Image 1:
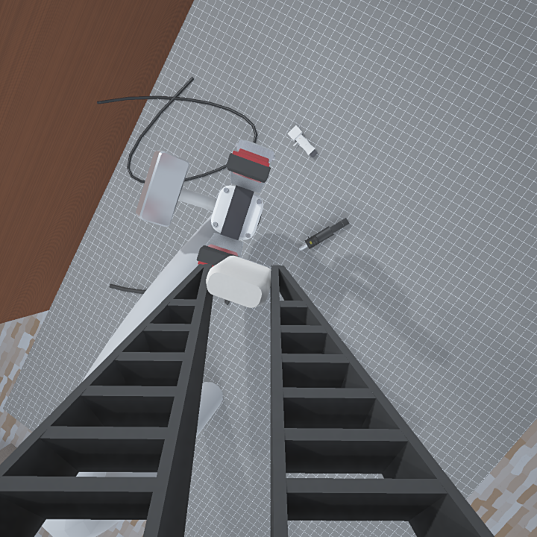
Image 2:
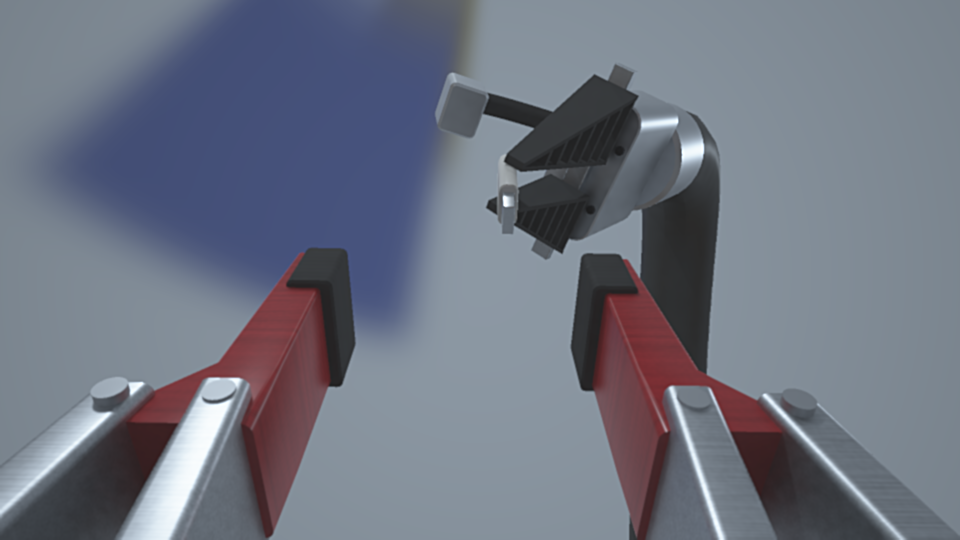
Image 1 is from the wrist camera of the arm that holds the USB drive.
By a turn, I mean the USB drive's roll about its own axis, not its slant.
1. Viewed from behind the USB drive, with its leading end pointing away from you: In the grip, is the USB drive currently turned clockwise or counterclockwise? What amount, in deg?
Clockwise, 18°
